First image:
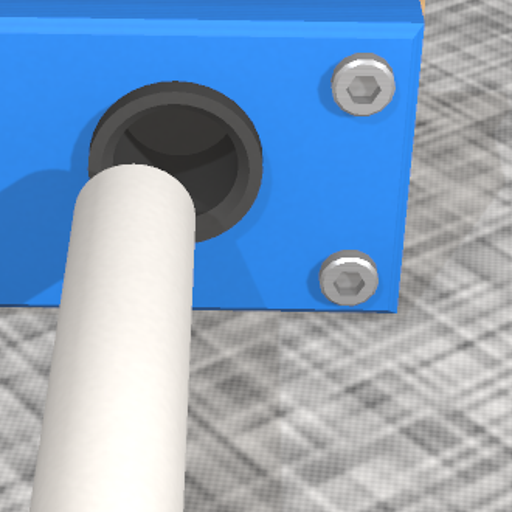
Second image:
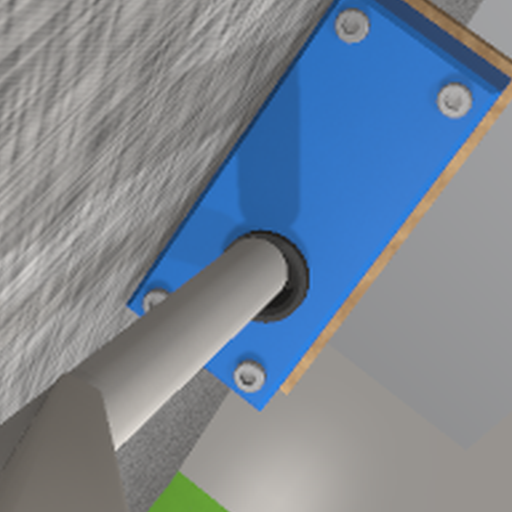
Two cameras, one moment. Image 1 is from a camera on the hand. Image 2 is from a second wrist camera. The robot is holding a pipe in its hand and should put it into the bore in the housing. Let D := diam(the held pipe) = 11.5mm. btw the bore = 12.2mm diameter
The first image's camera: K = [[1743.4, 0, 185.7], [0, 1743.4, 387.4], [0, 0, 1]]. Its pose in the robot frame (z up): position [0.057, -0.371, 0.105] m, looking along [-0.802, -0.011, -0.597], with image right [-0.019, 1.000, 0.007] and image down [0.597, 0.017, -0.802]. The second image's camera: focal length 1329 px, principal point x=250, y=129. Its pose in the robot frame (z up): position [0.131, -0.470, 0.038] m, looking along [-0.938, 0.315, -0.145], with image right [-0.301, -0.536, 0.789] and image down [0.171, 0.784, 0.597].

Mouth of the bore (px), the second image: x=261, y=278
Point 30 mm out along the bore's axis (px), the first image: x=166, y=350

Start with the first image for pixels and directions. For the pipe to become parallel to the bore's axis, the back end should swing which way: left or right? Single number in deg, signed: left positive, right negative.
-0.4

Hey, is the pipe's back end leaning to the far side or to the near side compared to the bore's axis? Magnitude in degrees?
Far side, 0.4°

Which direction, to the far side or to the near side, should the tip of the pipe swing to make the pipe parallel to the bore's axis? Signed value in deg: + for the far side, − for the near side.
0.4
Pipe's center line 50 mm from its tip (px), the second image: x=149, y=361

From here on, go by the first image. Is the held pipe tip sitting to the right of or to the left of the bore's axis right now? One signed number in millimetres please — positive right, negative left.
-3.6
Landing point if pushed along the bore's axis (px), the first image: x=137, y=180

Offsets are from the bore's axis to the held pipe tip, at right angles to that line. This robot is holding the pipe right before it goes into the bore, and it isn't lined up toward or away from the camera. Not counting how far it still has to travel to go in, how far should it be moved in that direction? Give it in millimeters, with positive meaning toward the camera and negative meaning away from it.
+1.4 mm

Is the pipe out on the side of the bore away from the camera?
Yes
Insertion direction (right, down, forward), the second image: [0.30, -0.17, 0.94]
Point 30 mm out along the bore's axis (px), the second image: x=206, y=329
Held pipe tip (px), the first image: x=134, y=217
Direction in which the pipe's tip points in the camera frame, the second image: [0.30, -0.16, 0.94]
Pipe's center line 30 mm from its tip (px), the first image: x=116, y=412
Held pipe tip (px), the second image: x=255, y=269
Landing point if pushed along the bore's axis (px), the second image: x=267, y=259
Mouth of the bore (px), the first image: x=175, y=170
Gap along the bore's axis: 6.9 mm
